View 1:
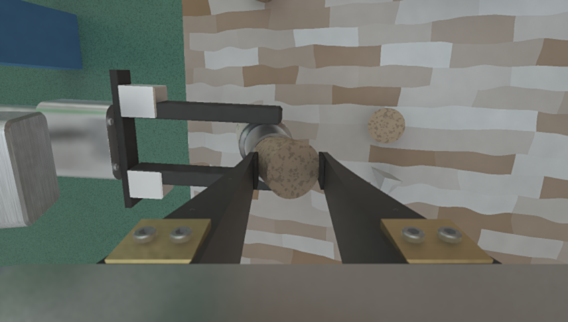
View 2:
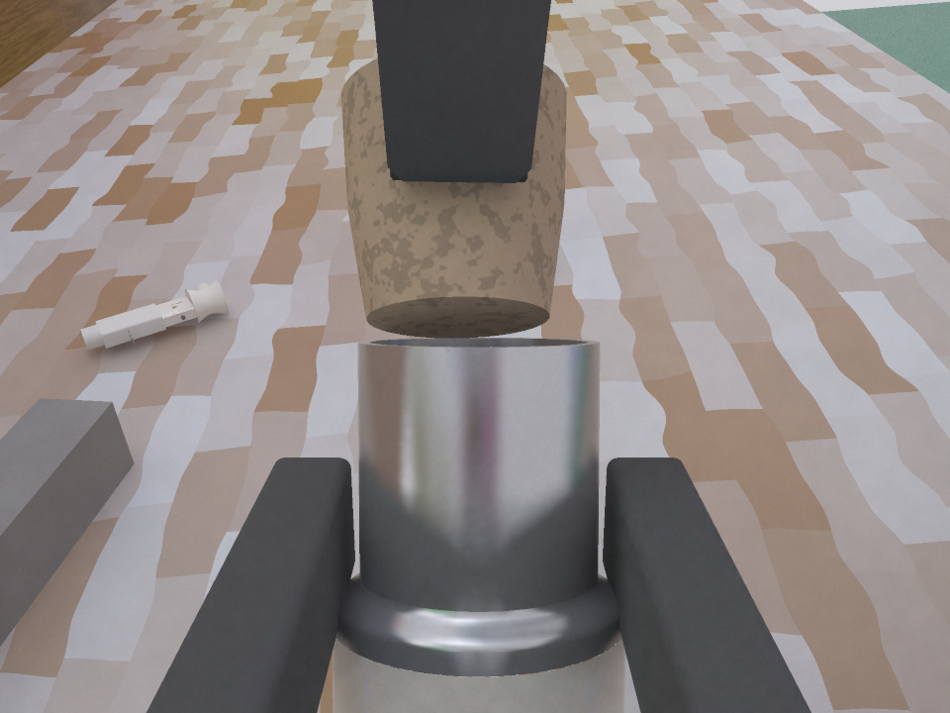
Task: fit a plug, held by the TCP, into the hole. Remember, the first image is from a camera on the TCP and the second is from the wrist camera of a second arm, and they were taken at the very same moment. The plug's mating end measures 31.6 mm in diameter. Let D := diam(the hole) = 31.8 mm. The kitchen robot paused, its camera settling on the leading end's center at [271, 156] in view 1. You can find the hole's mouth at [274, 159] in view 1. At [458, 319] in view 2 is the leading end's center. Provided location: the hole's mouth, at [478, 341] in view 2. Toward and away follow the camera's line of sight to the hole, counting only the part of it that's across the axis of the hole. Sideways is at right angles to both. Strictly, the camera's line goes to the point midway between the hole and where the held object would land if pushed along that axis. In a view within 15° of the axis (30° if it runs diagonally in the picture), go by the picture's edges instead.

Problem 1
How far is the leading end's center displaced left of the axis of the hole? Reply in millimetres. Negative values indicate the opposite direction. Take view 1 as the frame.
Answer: 0.8
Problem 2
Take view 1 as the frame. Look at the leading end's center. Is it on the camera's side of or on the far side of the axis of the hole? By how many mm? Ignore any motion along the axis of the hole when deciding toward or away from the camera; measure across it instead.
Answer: Camera's side, 3.9 mm
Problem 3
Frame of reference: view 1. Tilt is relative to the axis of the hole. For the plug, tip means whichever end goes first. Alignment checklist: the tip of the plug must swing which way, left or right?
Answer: right
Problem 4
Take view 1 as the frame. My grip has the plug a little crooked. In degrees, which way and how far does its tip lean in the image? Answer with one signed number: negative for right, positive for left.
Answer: 13°
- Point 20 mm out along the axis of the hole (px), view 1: [280, 168]
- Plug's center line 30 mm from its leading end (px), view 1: [292, 169]
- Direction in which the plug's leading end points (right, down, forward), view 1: [-0.43, -0.25, 0.87]
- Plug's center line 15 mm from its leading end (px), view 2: [456, 218]
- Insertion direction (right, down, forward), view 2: [0.00, 1.00, 0.06]
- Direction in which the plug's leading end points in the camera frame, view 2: [0.02, 0.98, -0.18]
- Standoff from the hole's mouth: 3.3 mm
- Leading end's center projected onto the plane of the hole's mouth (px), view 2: [458, 342]
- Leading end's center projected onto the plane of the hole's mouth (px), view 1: [270, 154]
